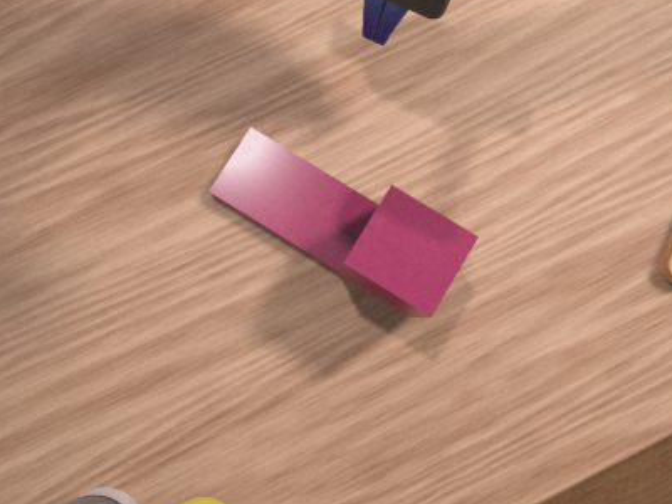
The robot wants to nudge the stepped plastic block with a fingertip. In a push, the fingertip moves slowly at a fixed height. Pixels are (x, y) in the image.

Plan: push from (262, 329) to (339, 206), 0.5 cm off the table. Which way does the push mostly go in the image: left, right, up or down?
up

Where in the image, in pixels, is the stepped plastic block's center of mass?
(377, 243)

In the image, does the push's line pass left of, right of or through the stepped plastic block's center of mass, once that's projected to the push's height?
Left of it

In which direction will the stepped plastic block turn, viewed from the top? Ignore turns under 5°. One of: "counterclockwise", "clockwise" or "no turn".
clockwise
